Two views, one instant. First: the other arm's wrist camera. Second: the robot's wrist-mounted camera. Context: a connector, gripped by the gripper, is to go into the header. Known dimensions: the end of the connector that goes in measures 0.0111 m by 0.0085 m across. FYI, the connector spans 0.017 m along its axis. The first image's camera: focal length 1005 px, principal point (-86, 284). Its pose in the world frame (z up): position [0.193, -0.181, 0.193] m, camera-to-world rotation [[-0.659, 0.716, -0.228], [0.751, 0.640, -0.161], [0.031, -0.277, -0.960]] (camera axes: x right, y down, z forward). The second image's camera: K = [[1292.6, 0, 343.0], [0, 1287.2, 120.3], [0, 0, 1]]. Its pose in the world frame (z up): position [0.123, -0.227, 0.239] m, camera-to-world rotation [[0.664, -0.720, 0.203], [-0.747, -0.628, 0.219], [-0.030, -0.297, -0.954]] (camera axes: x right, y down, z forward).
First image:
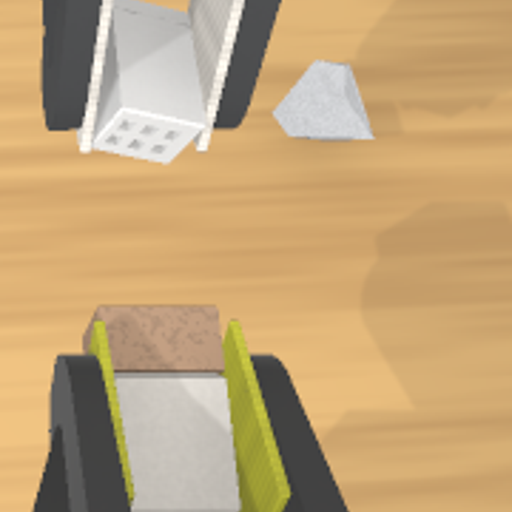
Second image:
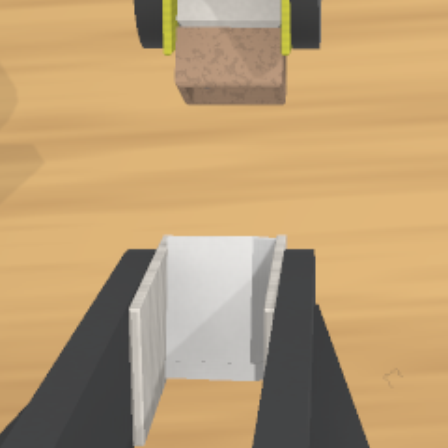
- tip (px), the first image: (146, 138)
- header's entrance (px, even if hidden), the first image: (146, 319)
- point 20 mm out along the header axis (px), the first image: (133, 169)
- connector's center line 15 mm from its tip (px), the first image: (135, 38)
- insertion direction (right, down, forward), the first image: [0.00, 0.94, -0.35]
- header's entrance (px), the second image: (231, 95)
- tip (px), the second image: (223, 236)
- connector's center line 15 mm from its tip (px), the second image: (220, 361)
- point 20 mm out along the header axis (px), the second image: (228, 247)
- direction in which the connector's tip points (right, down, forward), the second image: [0.01, -0.99, 0.12]
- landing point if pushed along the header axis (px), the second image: (228, 80)
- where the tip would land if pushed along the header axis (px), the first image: (161, 295)
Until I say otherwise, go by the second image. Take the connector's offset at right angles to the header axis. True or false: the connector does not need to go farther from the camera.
False
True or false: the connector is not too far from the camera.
True
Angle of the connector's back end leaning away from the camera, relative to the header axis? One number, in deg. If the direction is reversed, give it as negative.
6
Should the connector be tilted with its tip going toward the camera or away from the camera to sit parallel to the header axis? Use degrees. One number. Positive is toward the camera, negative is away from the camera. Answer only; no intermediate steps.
-6
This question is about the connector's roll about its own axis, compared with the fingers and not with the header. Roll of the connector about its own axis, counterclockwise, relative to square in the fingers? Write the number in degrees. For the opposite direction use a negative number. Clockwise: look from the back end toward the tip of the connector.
18
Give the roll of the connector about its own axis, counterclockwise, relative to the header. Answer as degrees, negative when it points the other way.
18
